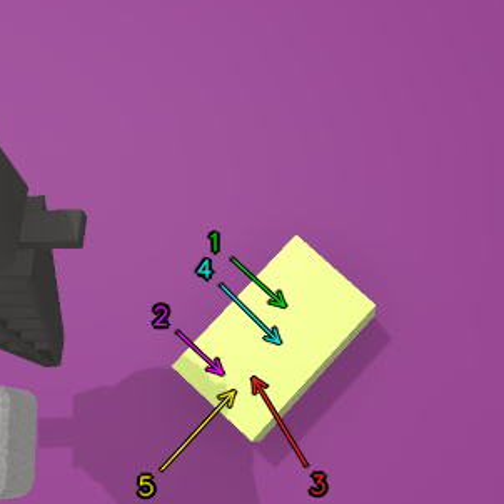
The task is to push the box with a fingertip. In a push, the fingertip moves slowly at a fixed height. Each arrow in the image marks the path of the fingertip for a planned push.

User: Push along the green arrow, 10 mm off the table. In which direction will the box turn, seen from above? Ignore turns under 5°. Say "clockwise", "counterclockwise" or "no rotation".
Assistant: clockwise
